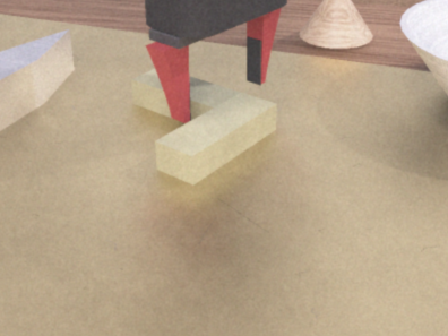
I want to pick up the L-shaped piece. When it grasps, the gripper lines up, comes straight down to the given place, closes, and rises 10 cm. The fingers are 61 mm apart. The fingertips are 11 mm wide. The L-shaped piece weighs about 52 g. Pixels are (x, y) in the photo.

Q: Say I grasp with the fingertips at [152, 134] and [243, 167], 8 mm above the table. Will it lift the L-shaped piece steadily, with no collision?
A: Yes
